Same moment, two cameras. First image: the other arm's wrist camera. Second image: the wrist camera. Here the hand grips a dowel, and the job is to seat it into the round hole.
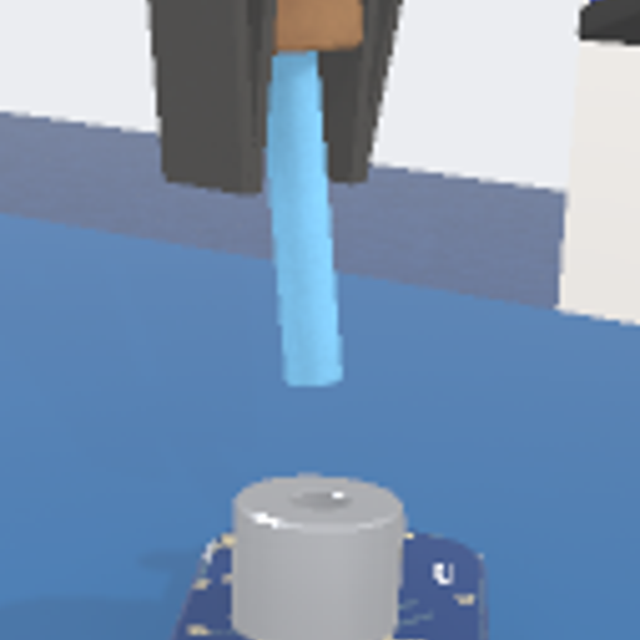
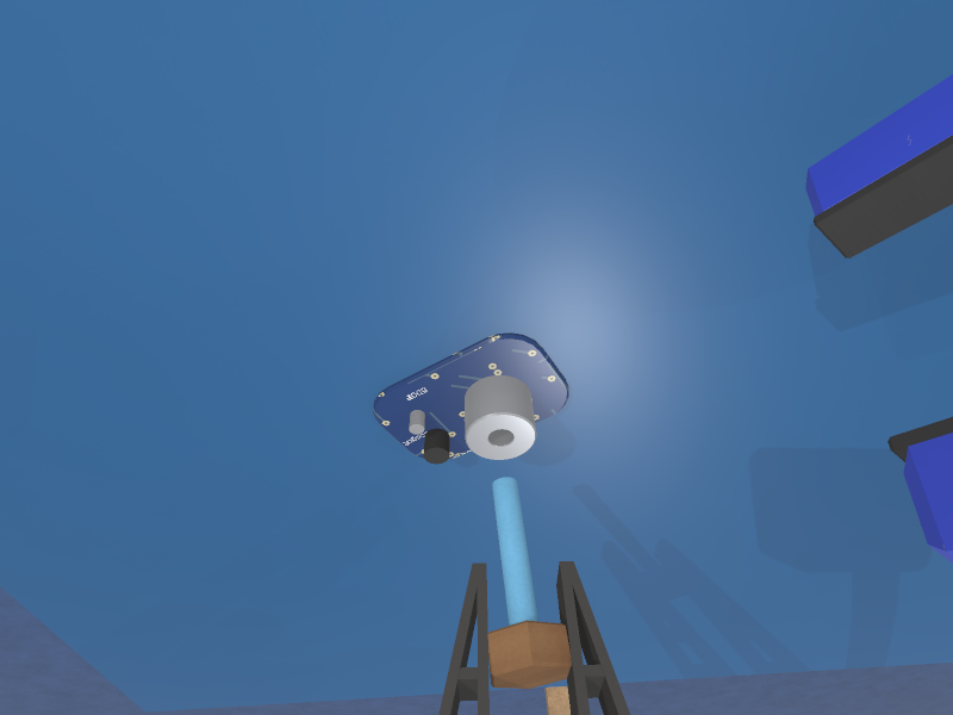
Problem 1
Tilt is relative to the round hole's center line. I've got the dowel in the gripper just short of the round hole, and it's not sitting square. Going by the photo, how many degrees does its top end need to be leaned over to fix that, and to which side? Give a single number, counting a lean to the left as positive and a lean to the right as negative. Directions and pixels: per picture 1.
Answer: -7°
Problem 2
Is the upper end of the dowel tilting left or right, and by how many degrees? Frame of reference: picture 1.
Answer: Left, 7 degrees
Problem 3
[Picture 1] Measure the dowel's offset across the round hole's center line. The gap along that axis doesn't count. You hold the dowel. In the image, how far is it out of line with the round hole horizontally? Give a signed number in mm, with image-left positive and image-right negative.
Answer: +1.1 mm
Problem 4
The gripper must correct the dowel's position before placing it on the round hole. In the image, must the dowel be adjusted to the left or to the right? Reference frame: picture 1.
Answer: To the right
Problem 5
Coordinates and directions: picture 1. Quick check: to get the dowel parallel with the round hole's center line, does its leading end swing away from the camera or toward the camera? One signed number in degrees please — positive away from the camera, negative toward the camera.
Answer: 1
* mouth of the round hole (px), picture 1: (319, 499)
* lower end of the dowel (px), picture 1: (314, 379)
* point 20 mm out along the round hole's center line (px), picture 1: (329, 306)
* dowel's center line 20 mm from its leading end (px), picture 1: (297, 179)
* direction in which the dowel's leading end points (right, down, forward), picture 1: [0.06, 0.97, 0.25]
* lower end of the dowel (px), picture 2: (504, 483)
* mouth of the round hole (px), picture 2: (501, 438)
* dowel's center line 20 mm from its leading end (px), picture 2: (516, 570)
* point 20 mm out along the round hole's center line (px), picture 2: (506, 509)
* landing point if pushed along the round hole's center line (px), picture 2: (501, 441)
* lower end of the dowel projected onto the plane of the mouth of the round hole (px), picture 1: (308, 497)
